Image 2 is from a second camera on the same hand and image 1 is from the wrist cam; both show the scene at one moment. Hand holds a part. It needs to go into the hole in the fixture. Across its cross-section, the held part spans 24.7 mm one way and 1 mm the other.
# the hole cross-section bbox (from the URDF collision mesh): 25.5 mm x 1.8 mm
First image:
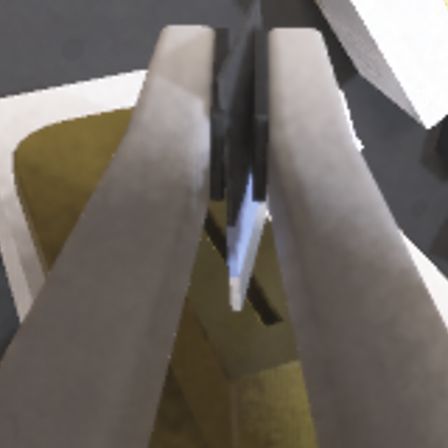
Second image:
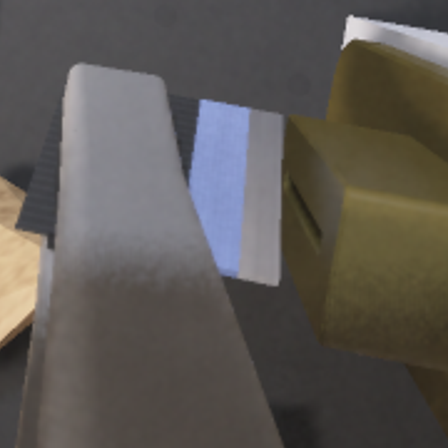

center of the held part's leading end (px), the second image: x=280, y=191
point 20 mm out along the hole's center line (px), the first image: x=222, y=106
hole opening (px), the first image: x=230, y=256
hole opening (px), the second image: x=300, y=207
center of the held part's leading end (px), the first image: x=254, y=244
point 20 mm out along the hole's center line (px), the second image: x=125, y=174
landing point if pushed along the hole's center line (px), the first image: x=255, y=265
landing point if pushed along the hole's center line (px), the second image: x=307, y=197
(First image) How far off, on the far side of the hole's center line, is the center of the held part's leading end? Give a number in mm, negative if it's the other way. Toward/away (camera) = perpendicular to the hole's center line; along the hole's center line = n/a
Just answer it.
-2.0
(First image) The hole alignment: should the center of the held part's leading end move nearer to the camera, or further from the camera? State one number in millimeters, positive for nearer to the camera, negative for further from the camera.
-2.0
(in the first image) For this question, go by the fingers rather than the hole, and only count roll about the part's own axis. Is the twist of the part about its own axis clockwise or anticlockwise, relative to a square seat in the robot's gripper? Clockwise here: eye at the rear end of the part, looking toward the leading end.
clockwise
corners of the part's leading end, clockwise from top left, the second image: x=282, y=115, x=279, y=279, x=277, y=286, x=281, y=121
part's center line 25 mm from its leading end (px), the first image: x=241, y=45
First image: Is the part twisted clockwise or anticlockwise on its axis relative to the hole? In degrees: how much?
clockwise, 31°
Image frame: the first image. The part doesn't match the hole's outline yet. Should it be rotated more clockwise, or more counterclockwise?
It should be rotated more counterclockwise.
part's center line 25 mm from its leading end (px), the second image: x=59, y=147
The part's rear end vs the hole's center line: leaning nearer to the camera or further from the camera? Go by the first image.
further
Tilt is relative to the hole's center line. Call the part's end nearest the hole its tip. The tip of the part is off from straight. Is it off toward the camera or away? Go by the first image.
toward
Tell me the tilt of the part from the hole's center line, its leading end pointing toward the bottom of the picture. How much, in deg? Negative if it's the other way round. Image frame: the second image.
0
